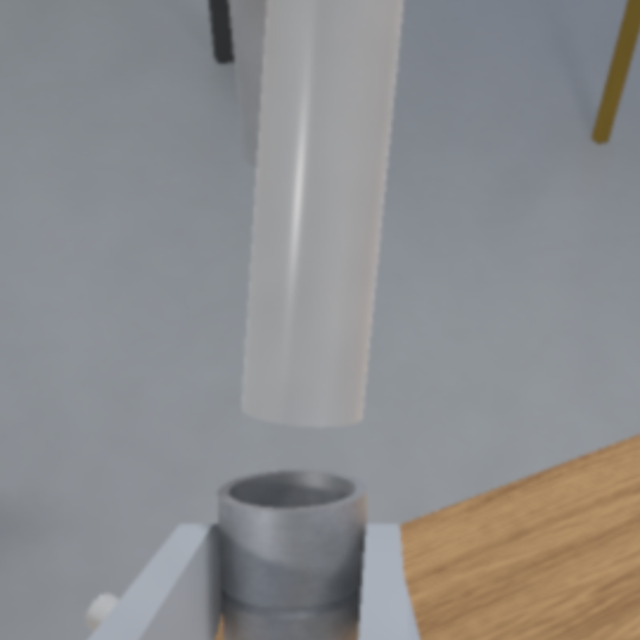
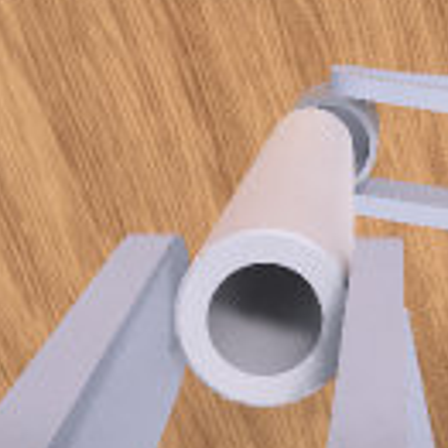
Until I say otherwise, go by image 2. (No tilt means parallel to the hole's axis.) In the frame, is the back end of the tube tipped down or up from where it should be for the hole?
up

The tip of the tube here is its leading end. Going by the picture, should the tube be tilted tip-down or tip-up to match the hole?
tip-up

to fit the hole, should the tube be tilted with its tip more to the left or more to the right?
right

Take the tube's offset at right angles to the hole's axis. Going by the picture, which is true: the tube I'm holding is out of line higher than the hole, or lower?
higher

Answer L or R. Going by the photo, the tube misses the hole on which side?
L

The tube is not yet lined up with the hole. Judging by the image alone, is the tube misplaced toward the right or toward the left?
Toward the left
